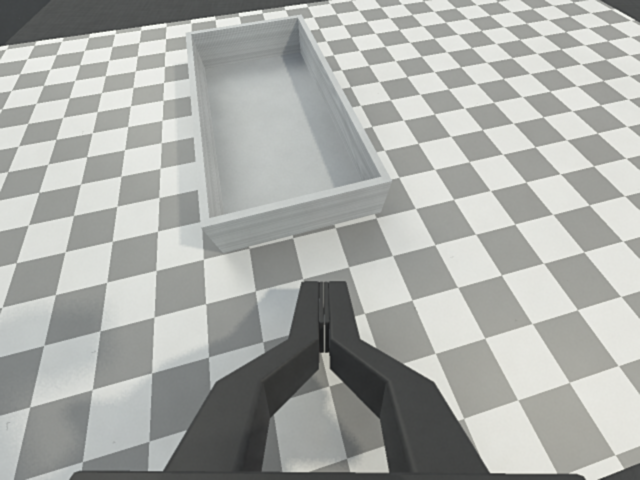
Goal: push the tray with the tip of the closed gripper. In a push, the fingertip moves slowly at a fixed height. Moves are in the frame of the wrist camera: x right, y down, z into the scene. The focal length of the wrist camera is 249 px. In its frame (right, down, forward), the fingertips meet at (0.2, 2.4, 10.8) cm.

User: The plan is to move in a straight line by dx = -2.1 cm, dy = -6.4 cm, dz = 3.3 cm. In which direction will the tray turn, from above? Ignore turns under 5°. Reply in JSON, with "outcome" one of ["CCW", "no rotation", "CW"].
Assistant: {"outcome": "no rotation"}
